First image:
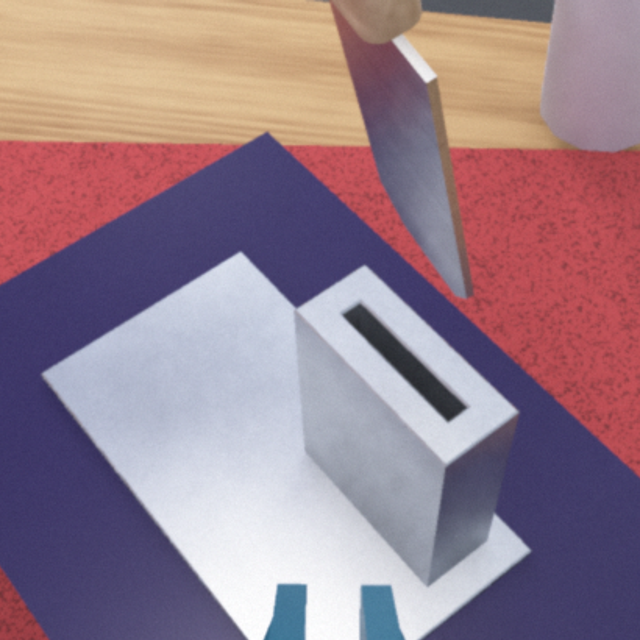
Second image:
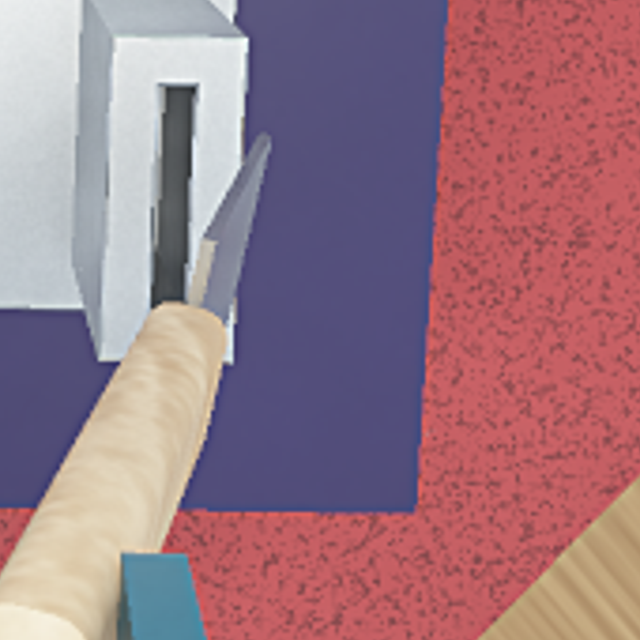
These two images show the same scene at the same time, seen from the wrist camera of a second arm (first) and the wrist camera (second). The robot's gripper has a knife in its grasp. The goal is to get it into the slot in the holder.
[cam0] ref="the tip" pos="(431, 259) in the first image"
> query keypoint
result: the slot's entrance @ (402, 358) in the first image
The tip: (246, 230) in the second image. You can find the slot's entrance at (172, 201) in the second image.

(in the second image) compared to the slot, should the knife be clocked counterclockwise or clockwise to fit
counterclockwise

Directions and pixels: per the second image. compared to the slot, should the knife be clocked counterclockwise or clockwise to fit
counterclockwise

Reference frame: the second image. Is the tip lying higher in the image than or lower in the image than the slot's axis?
Higher

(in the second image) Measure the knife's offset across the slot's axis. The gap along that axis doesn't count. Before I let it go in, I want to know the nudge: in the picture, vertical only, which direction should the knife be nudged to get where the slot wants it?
Down

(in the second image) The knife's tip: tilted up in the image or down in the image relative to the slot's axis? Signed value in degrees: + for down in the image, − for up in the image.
0

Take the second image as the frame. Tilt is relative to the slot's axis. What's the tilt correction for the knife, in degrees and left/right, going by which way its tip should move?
14° left

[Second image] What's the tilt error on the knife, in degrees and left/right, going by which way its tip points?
14° right

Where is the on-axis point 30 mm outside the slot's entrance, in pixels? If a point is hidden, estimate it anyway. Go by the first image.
(409, 258)

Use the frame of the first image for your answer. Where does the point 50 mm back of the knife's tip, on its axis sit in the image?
(388, 77)

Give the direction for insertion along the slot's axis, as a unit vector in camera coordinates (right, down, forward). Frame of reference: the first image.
[0.03, 0.54, 0.84]

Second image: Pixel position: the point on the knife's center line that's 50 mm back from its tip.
(195, 337)

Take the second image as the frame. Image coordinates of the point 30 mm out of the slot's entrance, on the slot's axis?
(199, 253)

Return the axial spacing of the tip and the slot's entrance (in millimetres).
23.2 mm

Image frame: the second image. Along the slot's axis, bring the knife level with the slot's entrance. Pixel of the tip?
(222, 192)

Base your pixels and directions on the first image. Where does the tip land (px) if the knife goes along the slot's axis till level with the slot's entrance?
(424, 335)
